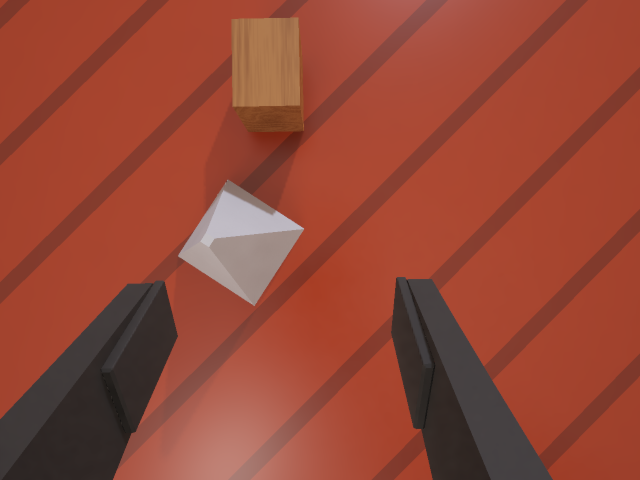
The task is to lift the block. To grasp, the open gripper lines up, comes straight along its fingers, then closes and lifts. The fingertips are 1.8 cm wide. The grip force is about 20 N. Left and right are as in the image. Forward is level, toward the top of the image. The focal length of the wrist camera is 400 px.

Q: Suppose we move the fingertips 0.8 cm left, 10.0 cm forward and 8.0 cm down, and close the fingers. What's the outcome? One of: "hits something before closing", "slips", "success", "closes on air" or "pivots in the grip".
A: success

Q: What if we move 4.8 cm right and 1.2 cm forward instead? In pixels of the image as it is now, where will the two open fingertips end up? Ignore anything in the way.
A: (359, 262) and (580, 259)

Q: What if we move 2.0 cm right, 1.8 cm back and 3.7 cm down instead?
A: (270, 343) and (433, 341)

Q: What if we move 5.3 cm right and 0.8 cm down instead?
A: (375, 304) and (580, 301)

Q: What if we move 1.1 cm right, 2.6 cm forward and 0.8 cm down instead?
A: (223, 209) and (427, 206)

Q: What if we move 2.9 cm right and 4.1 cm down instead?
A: (297, 291) and (454, 288)

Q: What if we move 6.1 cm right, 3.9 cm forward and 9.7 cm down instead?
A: (368, 201) and (481, 199)

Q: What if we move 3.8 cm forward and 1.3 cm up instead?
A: (151, 147) and (403, 143)

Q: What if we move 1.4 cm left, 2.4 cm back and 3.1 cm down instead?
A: (165, 366) and (334, 364)
